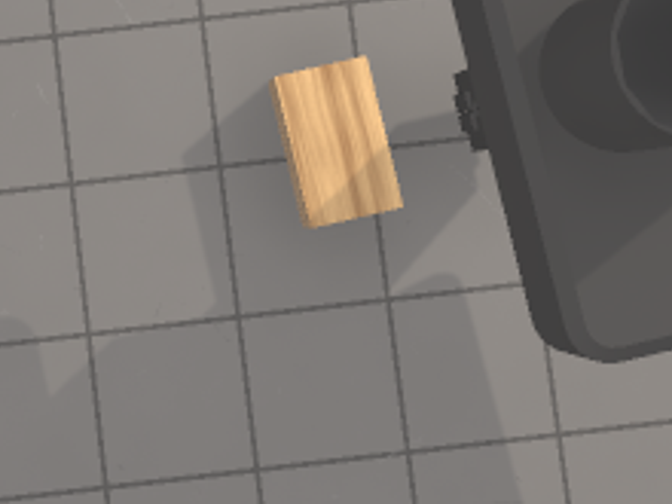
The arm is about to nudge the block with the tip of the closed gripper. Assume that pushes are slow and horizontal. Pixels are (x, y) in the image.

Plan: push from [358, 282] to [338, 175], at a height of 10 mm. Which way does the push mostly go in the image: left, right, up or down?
up

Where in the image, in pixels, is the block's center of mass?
[334, 143]

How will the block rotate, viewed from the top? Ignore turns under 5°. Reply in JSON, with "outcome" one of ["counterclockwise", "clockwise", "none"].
{"outcome": "none"}
